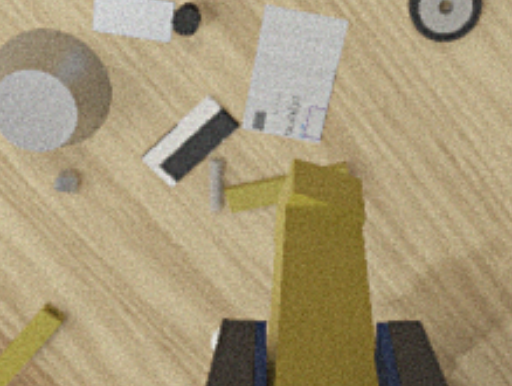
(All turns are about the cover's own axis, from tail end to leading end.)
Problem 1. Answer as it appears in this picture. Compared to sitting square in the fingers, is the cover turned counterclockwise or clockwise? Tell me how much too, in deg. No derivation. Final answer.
Clockwise, 17.8°
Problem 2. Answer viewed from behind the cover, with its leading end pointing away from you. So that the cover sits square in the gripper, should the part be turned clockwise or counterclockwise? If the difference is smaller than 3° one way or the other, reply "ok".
Counterclockwise
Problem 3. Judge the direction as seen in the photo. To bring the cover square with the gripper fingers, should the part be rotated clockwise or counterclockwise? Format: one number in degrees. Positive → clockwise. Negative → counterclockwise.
-17.8
